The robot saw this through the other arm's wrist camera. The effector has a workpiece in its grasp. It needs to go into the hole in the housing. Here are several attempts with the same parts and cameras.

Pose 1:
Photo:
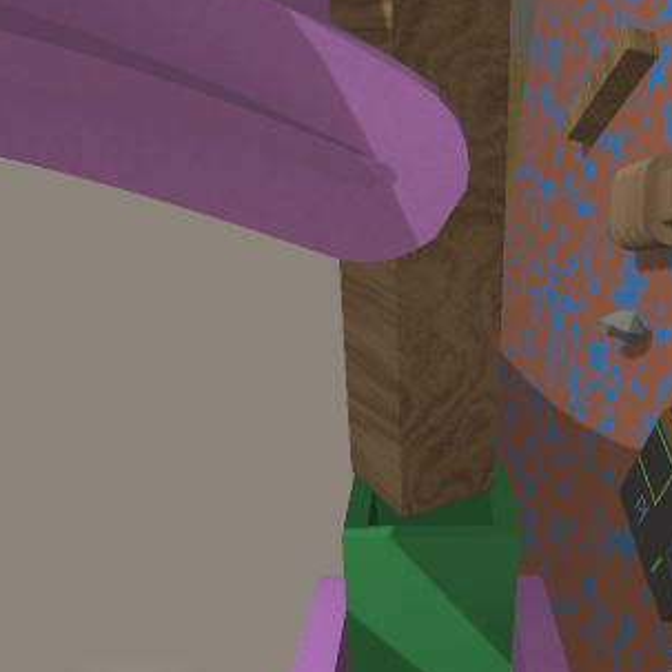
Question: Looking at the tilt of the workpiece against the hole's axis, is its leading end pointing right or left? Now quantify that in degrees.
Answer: 0 degrees
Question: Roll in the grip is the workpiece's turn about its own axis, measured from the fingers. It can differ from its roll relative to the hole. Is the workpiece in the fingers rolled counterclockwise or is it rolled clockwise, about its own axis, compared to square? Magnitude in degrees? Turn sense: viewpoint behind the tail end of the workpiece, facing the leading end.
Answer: Counterclockwise, 32 degrees
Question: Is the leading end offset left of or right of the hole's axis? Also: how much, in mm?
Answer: Left, 1 mm
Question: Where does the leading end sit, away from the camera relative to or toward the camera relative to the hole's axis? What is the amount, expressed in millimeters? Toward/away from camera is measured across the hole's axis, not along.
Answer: Away, 1 mm
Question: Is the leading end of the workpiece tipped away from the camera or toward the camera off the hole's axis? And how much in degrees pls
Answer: Away, 7 degrees

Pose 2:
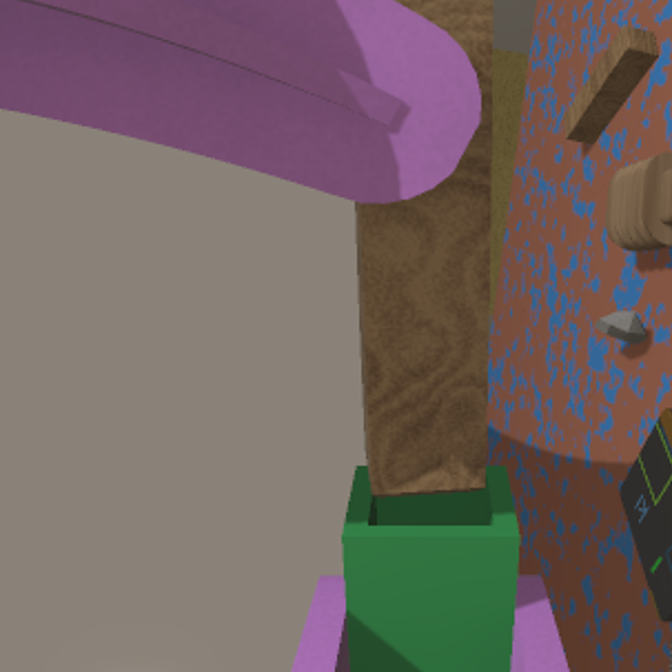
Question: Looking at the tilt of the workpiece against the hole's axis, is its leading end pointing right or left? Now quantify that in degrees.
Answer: Right, 1 degree
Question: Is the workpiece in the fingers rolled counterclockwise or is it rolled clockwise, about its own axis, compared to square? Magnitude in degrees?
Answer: 0 degrees
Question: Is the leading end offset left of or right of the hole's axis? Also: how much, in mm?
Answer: Left, 1 mm
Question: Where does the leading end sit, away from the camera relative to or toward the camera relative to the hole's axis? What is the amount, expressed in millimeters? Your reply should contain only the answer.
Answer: Toward, 2 mm
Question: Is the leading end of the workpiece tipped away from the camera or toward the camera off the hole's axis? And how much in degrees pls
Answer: Away, 1 degree

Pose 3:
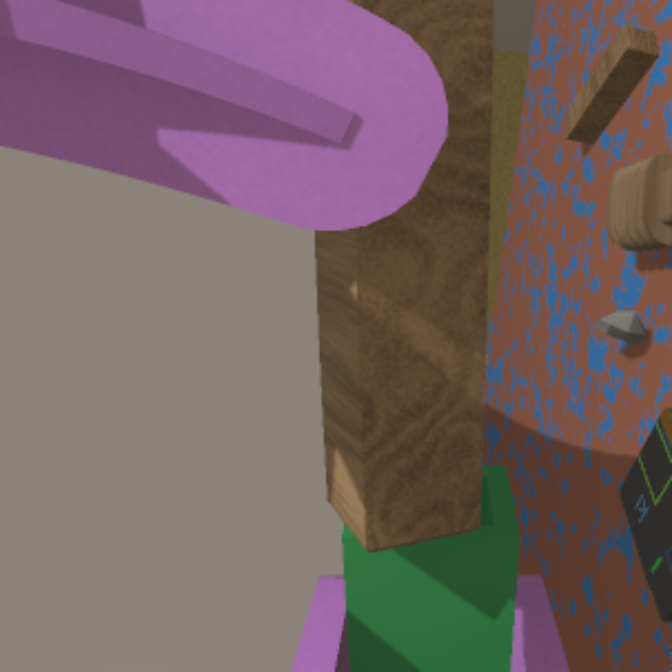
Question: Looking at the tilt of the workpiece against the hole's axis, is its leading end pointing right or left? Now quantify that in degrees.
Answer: 0 degrees
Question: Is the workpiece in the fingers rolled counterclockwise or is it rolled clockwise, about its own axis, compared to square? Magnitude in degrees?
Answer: Counterclockwise, 24 degrees
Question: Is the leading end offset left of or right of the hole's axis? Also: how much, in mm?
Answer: Left, 4 mm
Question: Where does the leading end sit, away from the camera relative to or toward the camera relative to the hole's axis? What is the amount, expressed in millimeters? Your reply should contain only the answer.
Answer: Toward, 12 mm
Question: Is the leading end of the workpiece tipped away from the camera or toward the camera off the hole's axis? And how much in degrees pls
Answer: 0 degrees

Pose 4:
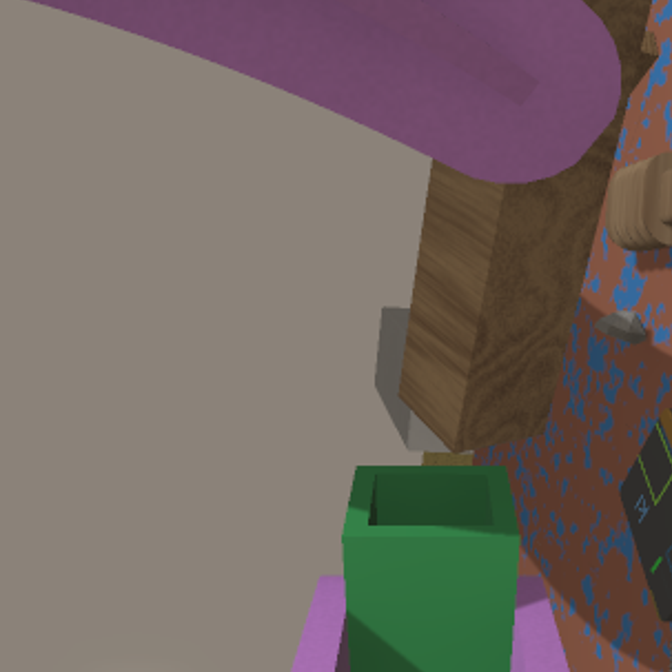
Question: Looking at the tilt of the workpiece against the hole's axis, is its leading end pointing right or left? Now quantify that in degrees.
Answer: Left, 8 degrees
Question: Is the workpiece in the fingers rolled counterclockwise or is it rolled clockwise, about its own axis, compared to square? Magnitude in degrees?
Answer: Counterclockwise, 25 degrees
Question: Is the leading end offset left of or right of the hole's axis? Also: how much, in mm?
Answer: Right, 5 mm
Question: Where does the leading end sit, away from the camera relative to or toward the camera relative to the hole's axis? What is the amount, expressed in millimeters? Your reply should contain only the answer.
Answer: Away, 2 mm
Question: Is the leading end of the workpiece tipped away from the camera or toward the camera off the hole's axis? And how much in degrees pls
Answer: Away, 12 degrees
